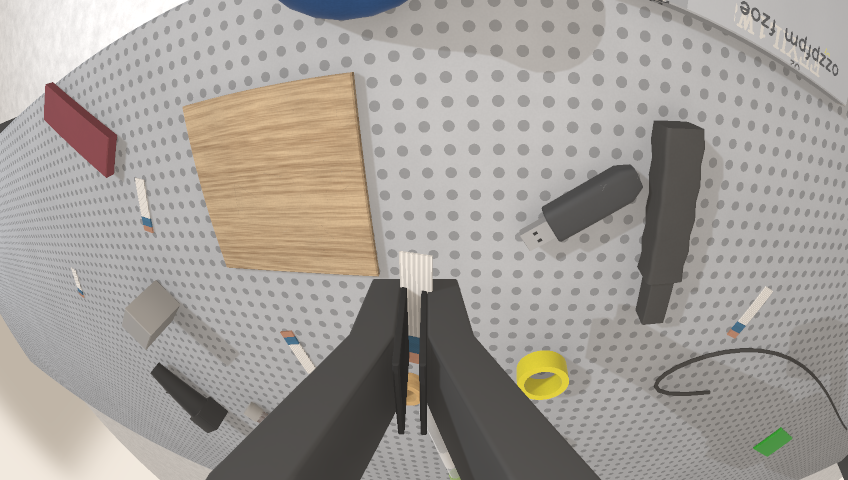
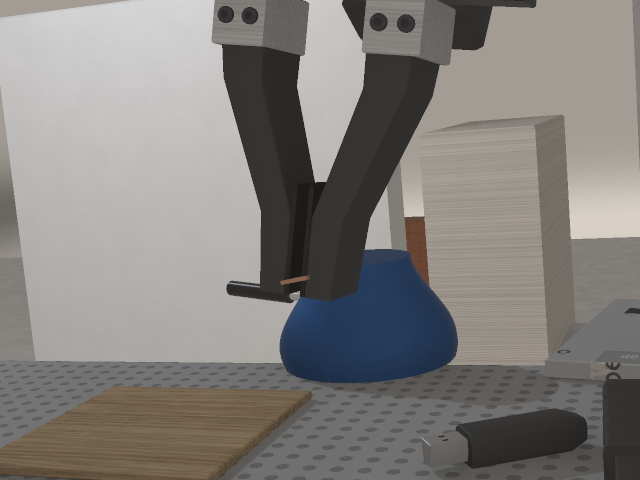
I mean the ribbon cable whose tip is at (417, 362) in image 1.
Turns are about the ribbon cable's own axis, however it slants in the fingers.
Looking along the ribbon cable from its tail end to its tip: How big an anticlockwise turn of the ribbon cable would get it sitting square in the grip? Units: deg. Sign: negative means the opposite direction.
+18.6

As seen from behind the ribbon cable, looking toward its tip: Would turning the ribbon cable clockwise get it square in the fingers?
no

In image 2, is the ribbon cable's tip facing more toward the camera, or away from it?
toward

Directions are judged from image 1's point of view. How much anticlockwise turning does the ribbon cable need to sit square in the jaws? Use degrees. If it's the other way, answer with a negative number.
+18.6
